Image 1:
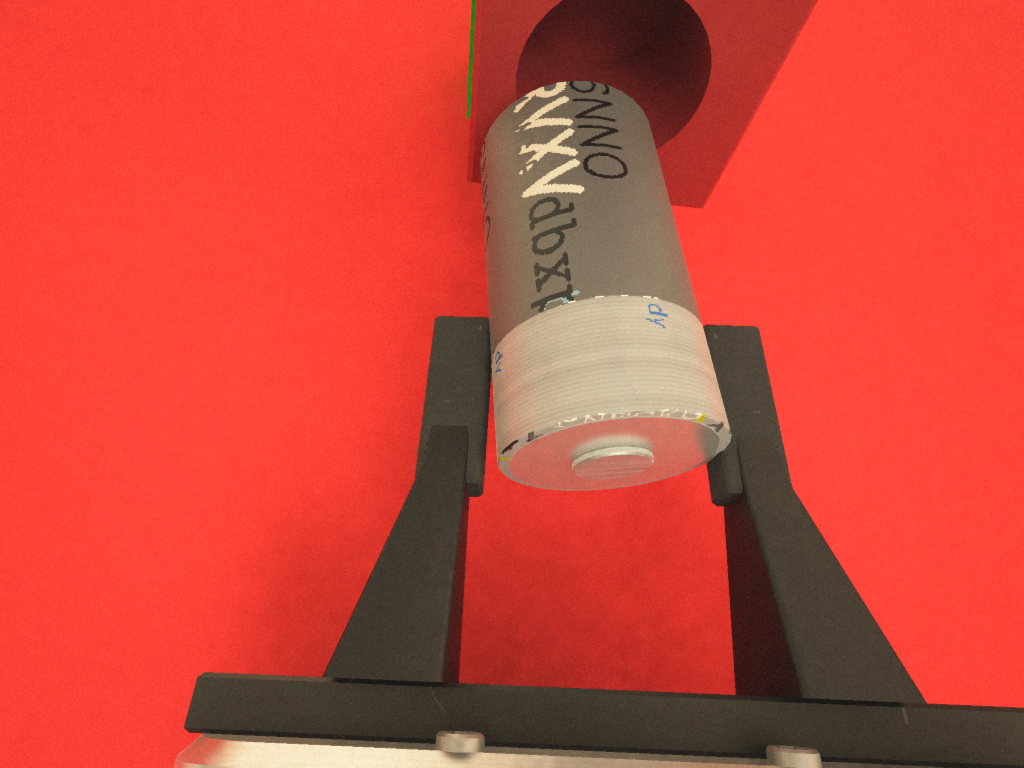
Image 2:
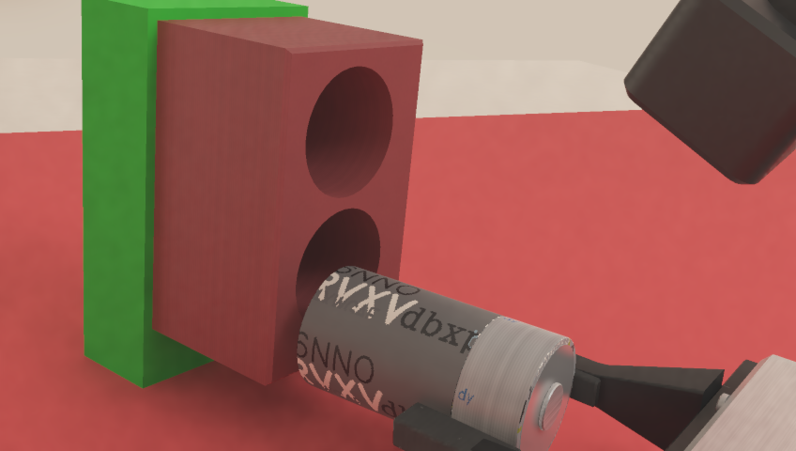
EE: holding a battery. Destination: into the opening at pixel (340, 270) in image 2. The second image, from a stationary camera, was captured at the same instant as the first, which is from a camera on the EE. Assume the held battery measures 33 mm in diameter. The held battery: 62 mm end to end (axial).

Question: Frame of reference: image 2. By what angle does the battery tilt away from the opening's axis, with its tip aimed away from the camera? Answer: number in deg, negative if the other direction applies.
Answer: -6

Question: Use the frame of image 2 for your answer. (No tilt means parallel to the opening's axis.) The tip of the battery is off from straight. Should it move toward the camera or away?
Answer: away

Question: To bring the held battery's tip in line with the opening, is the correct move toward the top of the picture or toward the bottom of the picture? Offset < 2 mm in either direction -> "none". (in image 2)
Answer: Up
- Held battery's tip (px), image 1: (565, 159)
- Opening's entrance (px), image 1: (610, 86)
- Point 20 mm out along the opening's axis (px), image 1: (616, 163)
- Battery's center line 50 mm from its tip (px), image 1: (601, 390)
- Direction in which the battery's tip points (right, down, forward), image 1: [-0.07, -0.89, 0.45]
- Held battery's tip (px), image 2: (334, 325)
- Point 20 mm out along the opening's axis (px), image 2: (399, 292)
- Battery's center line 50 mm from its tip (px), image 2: (505, 389)
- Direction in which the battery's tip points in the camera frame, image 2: [-0.85, -0.25, 0.47]
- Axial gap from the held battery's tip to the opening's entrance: 4.3 mm
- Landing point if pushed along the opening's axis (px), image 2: (322, 320)
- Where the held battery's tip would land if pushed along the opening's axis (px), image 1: (565, 144)
